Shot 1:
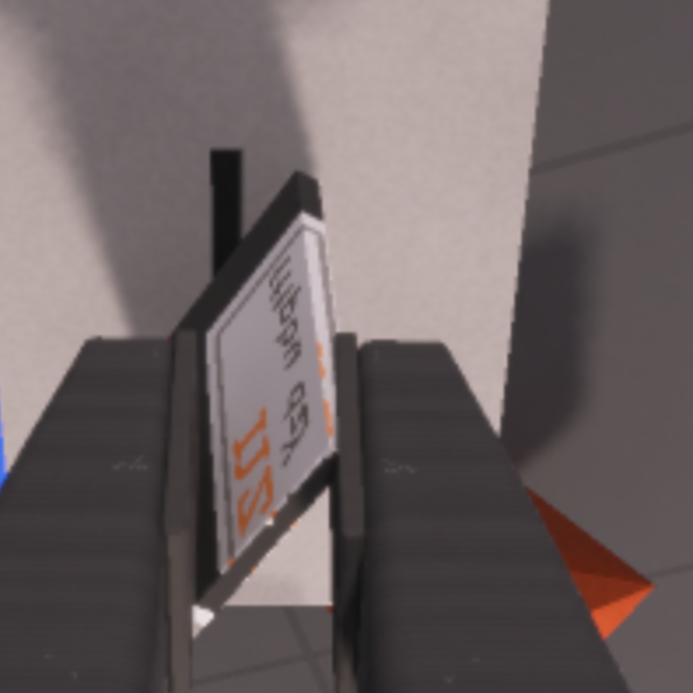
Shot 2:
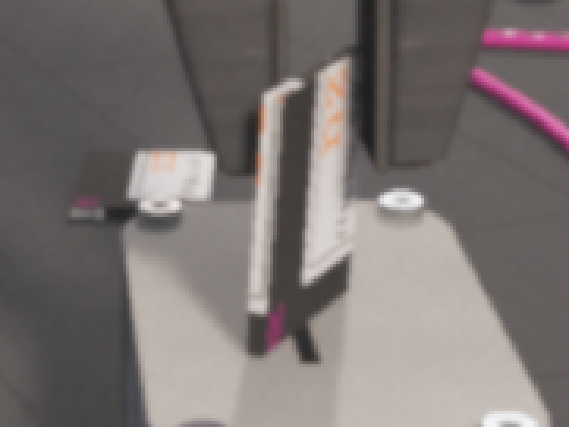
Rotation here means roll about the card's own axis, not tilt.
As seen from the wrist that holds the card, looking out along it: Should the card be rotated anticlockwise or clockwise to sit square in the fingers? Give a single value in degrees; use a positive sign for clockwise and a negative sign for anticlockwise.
-32
